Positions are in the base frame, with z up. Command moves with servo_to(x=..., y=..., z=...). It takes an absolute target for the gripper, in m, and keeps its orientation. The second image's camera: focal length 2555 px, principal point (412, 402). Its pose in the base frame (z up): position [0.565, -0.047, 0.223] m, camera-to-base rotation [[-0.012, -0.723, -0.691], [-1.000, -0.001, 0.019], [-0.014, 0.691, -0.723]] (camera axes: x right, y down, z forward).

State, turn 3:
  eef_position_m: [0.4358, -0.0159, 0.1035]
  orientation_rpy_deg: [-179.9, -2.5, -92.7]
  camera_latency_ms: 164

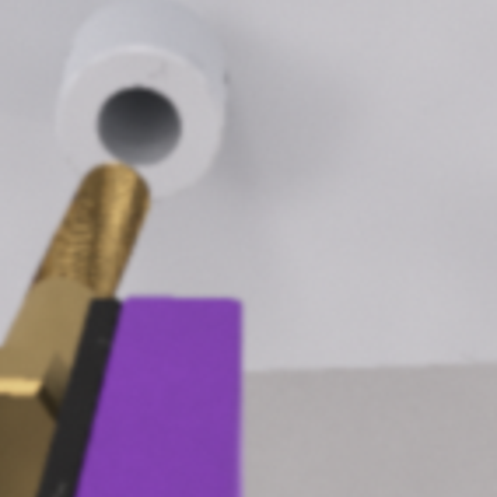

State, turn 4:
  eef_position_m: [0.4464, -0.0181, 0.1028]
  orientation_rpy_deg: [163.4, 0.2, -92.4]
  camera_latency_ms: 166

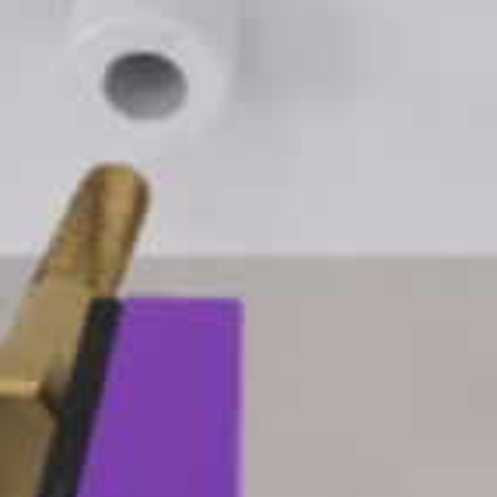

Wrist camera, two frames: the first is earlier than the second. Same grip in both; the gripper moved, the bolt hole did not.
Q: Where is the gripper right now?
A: [0.4464, -0.0181, 0.1028]
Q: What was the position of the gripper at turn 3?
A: [0.4358, -0.0159, 0.1035]
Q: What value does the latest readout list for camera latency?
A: 166 ms
